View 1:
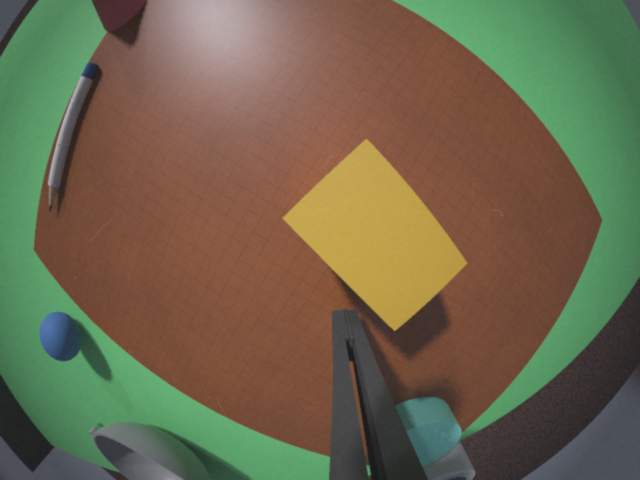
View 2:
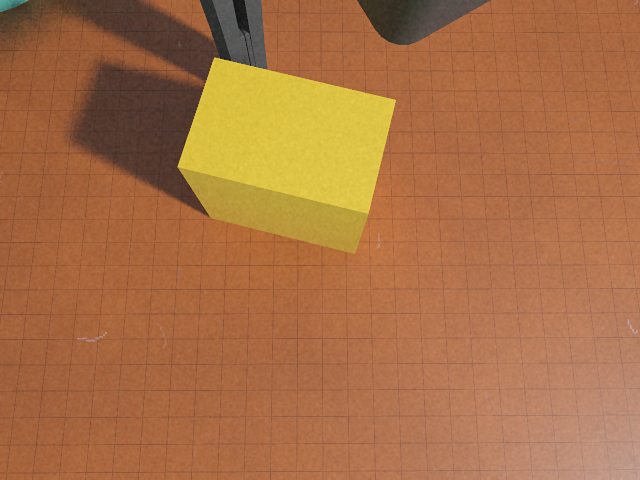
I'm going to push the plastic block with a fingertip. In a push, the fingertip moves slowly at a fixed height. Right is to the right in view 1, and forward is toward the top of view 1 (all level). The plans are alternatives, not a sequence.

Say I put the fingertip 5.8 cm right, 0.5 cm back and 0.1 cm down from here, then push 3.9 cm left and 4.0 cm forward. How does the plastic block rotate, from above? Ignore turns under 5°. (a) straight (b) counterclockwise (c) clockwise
a

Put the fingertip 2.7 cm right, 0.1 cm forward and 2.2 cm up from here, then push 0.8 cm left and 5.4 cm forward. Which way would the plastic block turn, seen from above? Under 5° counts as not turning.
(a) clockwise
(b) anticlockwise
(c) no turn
b

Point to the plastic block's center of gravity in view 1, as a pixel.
(369, 230)

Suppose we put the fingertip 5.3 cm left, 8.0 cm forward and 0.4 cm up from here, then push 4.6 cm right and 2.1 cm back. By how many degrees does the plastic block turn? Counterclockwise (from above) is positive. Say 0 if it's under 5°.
0
